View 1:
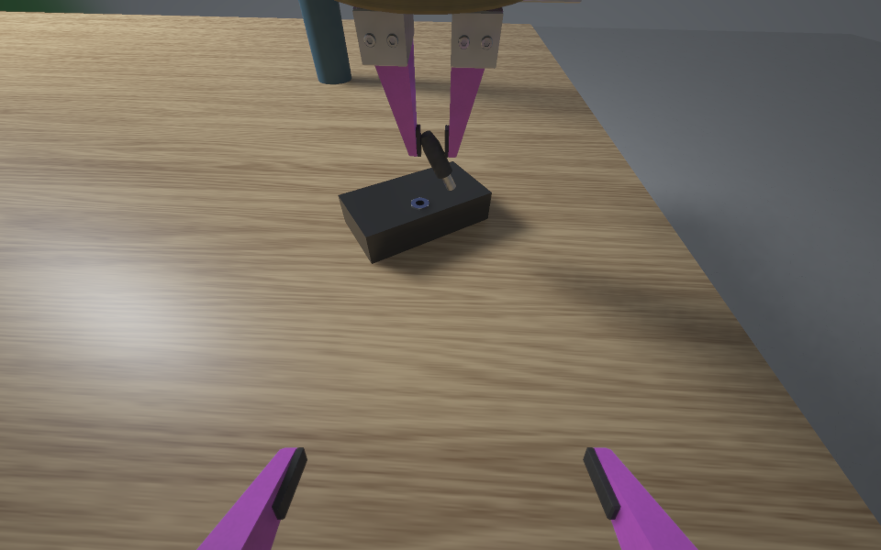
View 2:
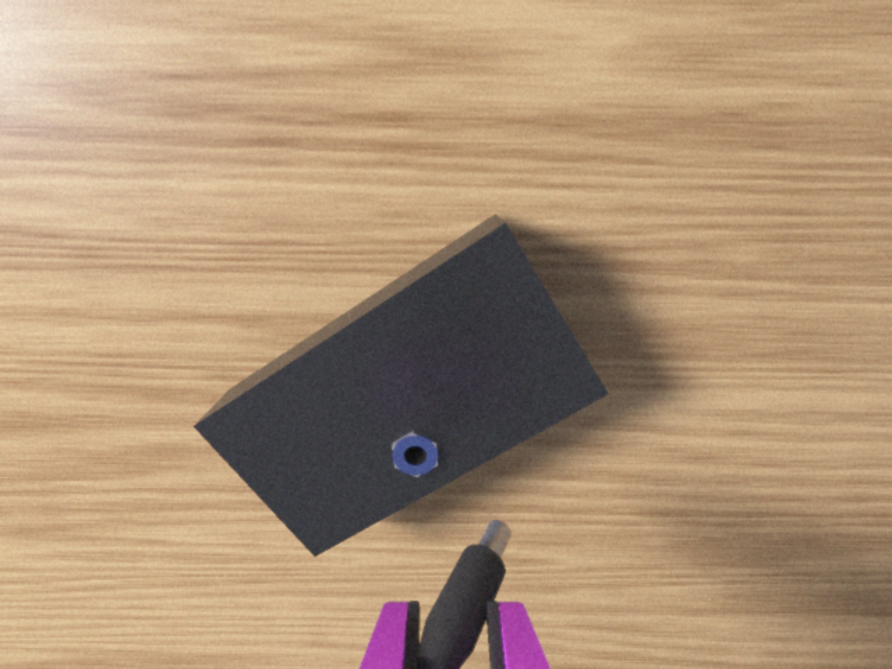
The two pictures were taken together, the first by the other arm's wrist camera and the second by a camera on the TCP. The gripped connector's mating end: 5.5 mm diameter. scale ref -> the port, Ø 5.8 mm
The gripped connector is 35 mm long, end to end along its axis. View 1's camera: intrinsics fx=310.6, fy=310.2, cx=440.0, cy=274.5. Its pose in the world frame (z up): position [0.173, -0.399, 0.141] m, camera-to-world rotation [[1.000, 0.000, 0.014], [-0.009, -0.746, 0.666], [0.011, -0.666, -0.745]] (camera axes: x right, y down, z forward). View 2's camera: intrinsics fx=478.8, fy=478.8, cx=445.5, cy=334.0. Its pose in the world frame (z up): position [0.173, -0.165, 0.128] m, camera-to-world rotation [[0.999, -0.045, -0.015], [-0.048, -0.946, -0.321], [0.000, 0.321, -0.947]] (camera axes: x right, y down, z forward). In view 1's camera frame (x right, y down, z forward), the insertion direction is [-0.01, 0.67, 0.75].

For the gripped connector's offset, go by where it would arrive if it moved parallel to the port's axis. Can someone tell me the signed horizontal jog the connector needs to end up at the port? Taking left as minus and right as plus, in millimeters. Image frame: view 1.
-19.5 mm
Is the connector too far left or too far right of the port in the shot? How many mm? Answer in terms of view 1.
Right, 19.5 mm
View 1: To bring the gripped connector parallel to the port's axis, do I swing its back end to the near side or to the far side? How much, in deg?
Far side, 1°
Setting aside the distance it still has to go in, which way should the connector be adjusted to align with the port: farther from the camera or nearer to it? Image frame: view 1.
Farther
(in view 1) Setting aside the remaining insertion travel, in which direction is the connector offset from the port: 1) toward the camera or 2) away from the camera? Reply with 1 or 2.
1
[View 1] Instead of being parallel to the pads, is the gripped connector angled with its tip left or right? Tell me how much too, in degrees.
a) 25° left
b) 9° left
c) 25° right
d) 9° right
c
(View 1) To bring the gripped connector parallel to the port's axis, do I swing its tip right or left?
Left
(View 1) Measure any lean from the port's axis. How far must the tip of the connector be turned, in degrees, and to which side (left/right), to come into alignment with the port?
25 degrees, left
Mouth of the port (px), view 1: (420, 202)
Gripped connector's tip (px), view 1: (452, 188)
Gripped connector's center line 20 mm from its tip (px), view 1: (437, 159)
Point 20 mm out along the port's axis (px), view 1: (418, 174)
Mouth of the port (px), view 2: (415, 455)
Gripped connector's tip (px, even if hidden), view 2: (500, 527)
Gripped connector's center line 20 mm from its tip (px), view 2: (466, 598)
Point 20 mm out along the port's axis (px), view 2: (409, 508)
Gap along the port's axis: 16.3 mm
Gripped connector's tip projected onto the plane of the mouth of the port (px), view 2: (493, 483)
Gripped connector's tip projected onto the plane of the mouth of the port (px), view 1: (451, 211)
